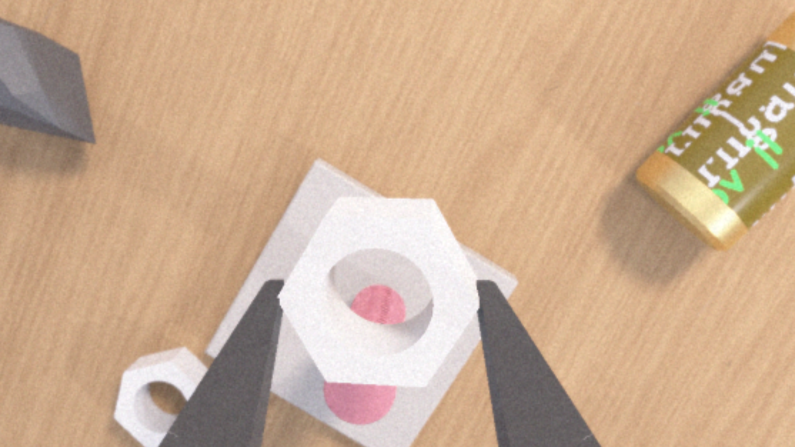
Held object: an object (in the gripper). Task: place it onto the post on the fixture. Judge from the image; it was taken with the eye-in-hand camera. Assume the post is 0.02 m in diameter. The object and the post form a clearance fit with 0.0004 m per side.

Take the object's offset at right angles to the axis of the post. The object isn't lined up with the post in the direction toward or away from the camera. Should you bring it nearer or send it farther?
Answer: Farther

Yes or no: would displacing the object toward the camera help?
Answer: No

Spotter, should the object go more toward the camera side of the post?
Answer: No

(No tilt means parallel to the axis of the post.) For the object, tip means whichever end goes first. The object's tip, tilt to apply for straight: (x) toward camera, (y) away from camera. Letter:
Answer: y
